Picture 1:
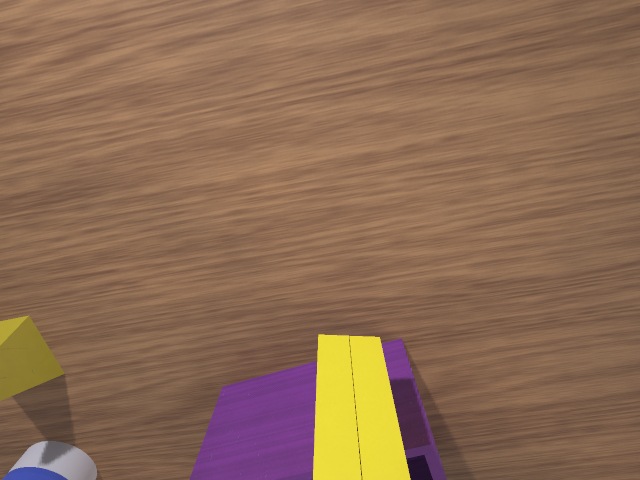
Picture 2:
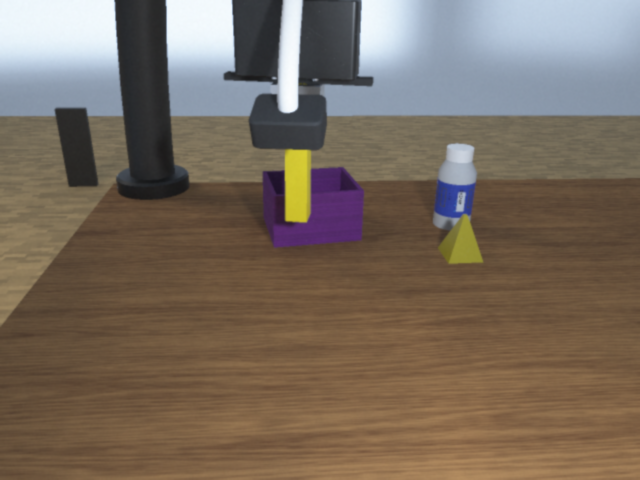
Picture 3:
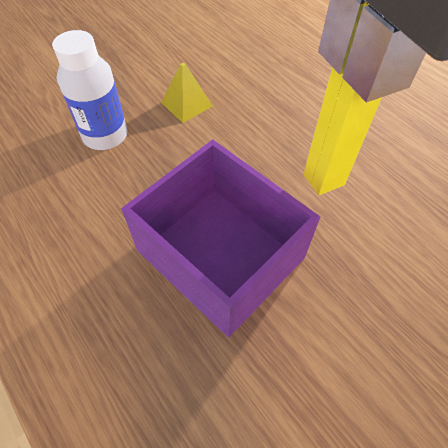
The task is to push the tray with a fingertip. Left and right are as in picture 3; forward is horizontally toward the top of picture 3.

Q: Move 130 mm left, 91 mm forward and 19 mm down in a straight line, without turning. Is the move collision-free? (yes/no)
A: yes
